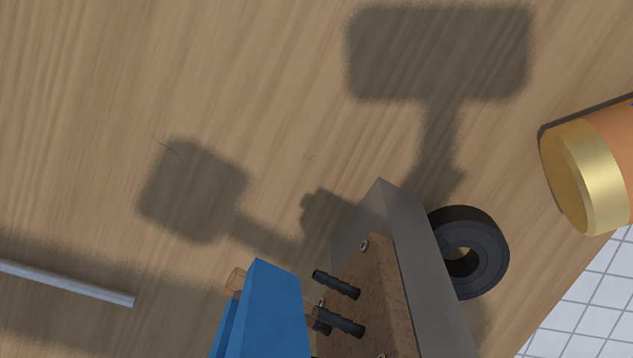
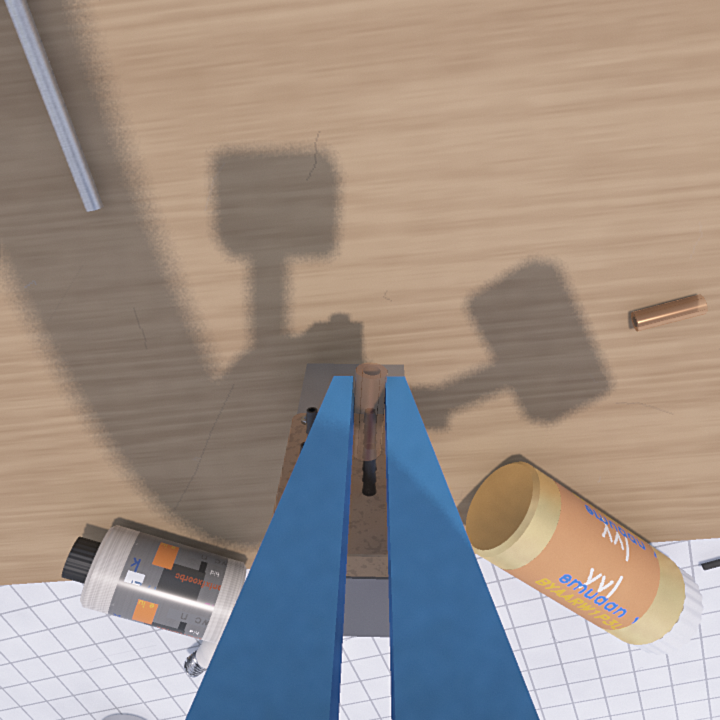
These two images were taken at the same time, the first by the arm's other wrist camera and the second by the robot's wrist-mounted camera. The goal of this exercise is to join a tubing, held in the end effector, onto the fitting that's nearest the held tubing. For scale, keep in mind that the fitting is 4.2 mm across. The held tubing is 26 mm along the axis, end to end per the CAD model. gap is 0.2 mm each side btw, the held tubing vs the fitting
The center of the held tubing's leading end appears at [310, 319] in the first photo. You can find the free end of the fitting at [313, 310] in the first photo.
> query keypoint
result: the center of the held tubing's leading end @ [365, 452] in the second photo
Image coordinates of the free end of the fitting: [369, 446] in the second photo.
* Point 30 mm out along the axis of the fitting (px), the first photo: [219, 266]
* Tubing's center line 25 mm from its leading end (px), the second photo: [371, 373]
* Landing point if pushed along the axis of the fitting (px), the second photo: [365, 453]
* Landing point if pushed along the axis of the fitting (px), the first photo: [312, 320]
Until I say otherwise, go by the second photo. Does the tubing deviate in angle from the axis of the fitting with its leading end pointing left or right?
Left
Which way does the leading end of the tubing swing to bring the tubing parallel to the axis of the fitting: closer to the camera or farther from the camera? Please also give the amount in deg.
Closer, 1°
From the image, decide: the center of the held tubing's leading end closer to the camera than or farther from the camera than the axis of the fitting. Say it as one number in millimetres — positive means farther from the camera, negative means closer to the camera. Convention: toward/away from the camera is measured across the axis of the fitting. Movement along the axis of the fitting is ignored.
-3.2
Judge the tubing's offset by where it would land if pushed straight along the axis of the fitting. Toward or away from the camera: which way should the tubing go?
Away from the camera
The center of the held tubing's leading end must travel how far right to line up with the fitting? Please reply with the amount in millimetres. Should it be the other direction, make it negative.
+1.0
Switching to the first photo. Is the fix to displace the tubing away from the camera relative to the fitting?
Yes
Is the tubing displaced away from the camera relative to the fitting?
No
